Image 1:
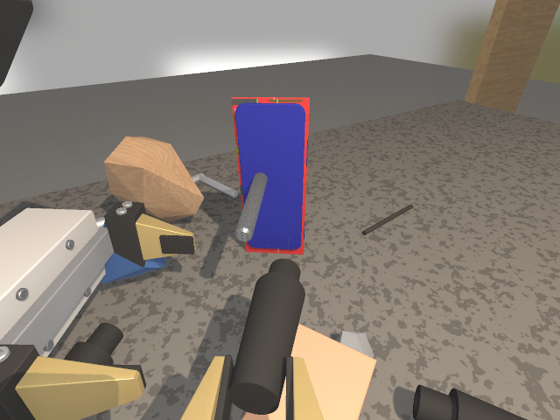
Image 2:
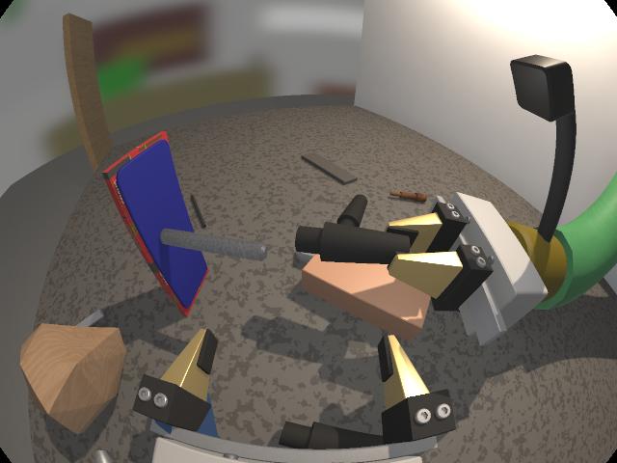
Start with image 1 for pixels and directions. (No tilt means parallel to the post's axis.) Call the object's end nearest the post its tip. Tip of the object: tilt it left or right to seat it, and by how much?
Left by 6°
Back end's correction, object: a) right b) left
a
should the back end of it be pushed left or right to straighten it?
right
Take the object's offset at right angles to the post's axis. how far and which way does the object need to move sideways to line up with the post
23 mm left
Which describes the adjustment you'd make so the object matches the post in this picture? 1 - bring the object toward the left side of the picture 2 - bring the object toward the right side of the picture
1
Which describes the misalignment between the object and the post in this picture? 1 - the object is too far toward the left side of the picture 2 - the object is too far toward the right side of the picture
2
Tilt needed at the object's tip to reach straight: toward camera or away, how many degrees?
Toward, 5°
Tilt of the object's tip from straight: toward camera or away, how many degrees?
Away, 5°
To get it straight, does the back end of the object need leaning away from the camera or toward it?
Away from the camera
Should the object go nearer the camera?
Yes
